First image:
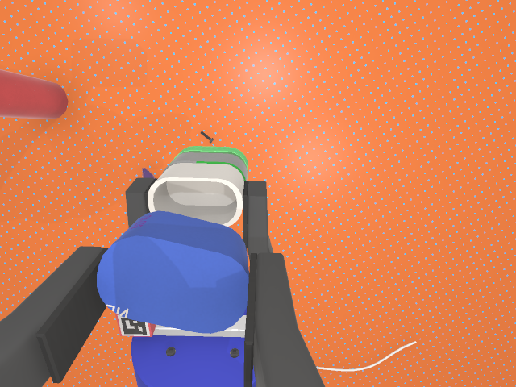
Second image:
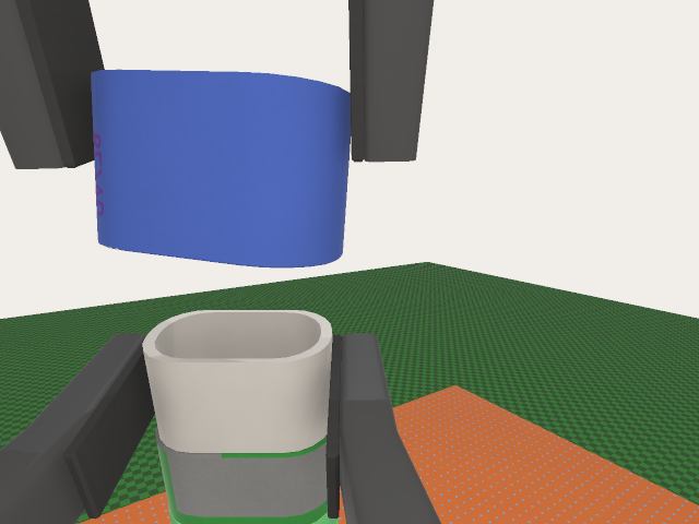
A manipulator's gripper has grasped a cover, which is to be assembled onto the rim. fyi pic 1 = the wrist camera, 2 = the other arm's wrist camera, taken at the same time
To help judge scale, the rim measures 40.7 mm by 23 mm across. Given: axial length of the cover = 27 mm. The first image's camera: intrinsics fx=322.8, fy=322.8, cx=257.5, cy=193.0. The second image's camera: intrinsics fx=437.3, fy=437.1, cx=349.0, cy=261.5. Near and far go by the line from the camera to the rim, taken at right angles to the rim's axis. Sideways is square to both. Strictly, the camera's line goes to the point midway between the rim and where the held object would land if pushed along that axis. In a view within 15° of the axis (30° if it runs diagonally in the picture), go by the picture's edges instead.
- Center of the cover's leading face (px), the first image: (187, 251)
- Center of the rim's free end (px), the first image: (195, 203)
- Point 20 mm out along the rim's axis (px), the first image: (185, 224)
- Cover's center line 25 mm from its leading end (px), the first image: (176, 283)
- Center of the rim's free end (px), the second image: (240, 333)
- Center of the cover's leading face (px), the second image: (223, 246)
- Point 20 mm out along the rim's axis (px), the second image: (231, 247)
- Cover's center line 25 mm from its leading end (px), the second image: (225, 103)
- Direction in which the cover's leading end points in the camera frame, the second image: [-0.07, 0.98, 0.20]
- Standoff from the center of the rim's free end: 23 mm
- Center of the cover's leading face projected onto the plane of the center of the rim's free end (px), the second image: (235, 356)
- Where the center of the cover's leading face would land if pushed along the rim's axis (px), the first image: (198, 223)
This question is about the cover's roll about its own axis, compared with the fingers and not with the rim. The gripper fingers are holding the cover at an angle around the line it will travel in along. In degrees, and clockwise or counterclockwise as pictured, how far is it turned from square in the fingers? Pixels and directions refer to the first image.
14 degrees, clockwise
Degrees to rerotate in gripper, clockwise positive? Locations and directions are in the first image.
-14°
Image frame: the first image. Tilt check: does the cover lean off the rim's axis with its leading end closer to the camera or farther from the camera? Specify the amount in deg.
Farther, 10°
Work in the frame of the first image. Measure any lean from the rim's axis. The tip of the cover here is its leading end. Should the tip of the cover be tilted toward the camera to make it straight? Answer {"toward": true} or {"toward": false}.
{"toward": true}
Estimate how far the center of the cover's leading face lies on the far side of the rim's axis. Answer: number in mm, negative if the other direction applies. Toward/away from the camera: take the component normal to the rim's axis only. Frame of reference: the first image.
8
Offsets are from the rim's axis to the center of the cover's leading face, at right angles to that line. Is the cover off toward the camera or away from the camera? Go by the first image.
away from the camera
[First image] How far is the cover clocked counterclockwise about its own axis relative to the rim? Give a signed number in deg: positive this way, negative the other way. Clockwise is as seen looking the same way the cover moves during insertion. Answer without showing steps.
-14
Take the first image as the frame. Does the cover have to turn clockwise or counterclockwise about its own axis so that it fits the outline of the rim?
Counterclockwise
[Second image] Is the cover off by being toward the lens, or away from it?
Toward the lens, 9 mm.
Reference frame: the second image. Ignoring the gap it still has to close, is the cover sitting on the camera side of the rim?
Yes
